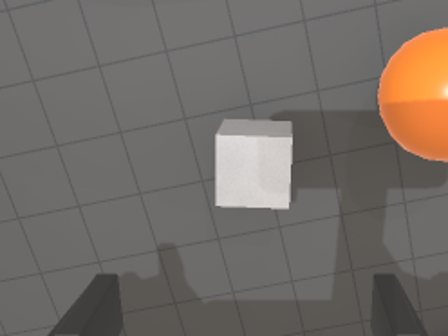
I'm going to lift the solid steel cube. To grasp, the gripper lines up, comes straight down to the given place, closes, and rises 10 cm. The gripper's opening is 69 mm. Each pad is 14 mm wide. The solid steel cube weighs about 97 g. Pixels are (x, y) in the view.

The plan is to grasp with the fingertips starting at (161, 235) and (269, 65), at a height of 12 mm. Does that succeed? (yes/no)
no
